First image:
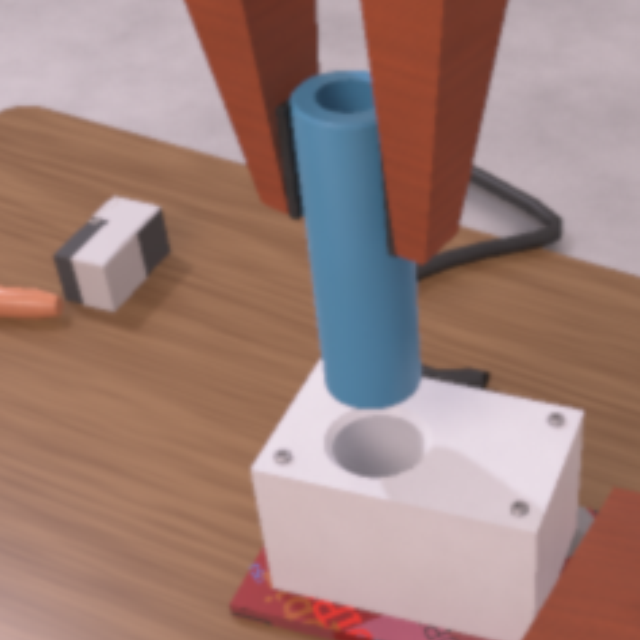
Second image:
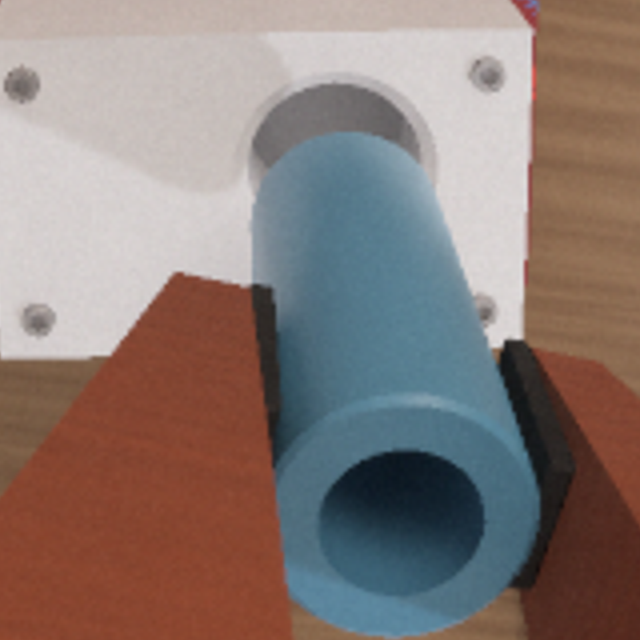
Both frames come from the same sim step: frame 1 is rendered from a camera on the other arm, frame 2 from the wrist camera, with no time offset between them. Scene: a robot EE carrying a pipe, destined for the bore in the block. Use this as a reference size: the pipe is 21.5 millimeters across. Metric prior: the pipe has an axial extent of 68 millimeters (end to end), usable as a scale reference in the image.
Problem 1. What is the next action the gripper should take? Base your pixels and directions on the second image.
It's lined up and straight, so guide it straight in.
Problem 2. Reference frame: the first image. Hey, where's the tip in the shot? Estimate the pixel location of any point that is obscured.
(373, 378)
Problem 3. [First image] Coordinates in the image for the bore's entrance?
(378, 440)
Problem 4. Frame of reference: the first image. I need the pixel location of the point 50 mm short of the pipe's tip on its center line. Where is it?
(356, 180)
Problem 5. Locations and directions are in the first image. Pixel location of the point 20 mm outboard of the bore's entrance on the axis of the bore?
(372, 373)
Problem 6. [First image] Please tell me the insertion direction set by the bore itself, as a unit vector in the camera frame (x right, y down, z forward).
[-0.04, 0.69, 0.72]
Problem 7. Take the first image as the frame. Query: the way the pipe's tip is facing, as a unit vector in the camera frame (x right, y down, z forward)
[-0.04, 0.69, 0.72]
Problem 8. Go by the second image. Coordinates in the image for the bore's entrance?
(335, 171)
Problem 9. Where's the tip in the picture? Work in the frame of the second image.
(345, 223)
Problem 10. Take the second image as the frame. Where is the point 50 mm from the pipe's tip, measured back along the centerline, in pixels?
(382, 420)
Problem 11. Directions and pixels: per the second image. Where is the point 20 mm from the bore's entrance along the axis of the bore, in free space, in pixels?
(346, 226)
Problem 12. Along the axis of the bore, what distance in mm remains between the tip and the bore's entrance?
19 mm
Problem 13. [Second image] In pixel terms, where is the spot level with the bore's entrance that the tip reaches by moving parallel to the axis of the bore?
(335, 172)
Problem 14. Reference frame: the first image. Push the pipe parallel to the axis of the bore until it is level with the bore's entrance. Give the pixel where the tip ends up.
(378, 439)
